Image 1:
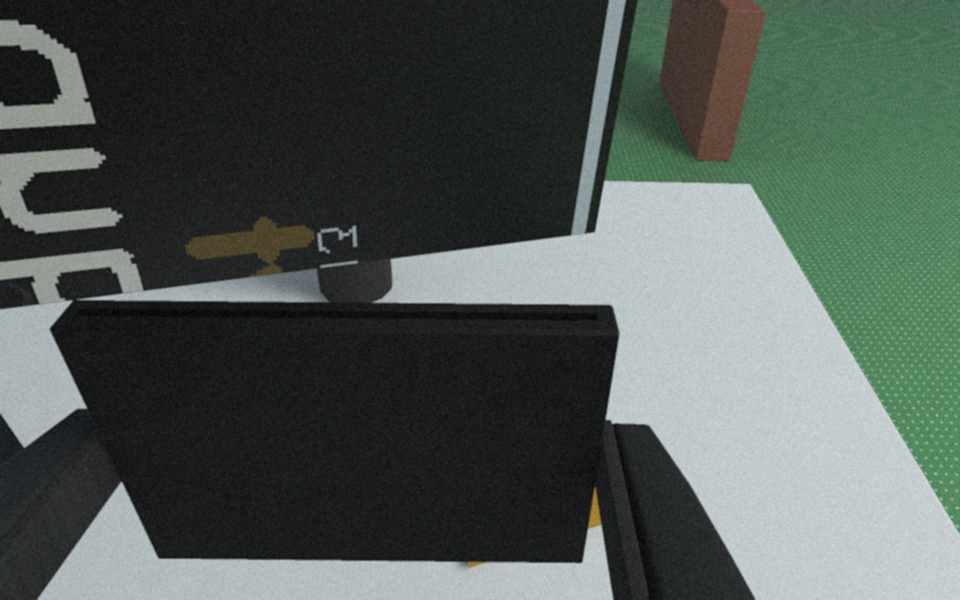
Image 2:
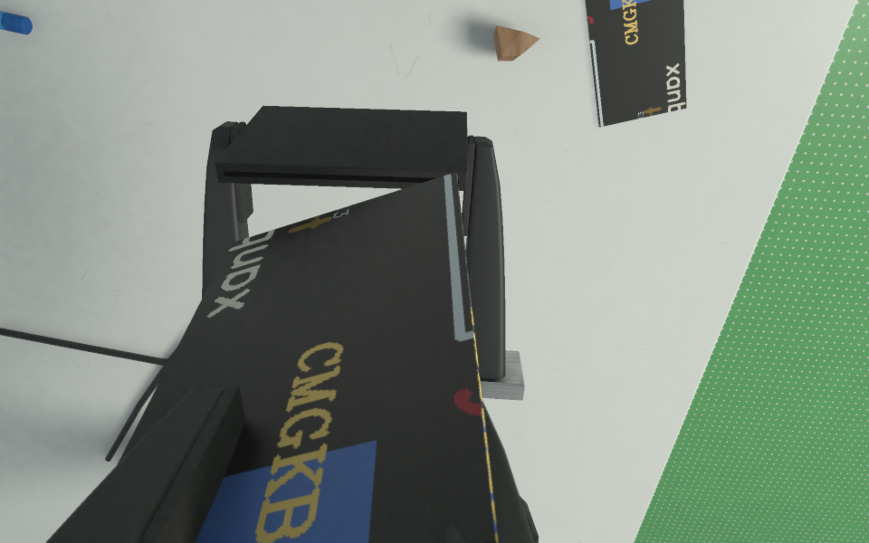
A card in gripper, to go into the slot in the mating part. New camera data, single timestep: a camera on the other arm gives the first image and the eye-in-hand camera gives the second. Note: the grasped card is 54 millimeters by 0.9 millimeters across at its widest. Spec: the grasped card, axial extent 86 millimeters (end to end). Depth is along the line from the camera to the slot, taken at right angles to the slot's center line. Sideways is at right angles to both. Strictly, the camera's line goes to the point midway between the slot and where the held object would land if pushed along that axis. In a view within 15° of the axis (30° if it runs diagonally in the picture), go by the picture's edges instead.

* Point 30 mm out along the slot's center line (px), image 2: [314, 245]
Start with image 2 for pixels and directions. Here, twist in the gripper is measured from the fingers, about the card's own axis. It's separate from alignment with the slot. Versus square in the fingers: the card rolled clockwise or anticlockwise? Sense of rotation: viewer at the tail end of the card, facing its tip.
Anticlockwise
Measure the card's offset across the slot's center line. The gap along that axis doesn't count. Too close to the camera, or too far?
Too far.
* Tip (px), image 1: [331, 265]
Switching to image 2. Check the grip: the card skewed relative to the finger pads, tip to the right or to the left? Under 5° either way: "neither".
neither
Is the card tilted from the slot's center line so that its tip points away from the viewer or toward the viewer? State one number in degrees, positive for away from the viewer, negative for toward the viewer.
+1
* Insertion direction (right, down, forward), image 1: [0.00, 0.81, 0.59]
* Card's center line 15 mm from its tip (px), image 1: [317, 106]
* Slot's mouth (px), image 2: [340, 177]
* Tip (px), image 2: [340, 210]
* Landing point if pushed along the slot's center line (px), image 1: [341, 337]
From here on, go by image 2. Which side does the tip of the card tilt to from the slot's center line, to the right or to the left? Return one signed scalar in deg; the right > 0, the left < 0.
-3
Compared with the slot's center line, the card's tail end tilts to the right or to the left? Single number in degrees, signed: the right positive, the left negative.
+3
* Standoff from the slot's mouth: 8.6 mm
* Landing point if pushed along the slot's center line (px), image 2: [346, 192]
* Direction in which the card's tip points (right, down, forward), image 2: [-0.02, -0.55, 0.83]
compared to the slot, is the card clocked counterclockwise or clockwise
counterclockwise
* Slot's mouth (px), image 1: [337, 314]
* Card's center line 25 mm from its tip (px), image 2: [325, 272]
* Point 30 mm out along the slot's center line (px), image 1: [291, 8]
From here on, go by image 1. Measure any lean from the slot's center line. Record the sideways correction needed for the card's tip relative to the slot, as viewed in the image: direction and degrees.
Right, 3°
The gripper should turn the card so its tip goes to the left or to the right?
So the tip goes to the right.
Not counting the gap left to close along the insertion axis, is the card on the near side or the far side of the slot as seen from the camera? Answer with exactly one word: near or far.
near
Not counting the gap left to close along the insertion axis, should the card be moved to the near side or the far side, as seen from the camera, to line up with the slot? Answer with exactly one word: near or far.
far
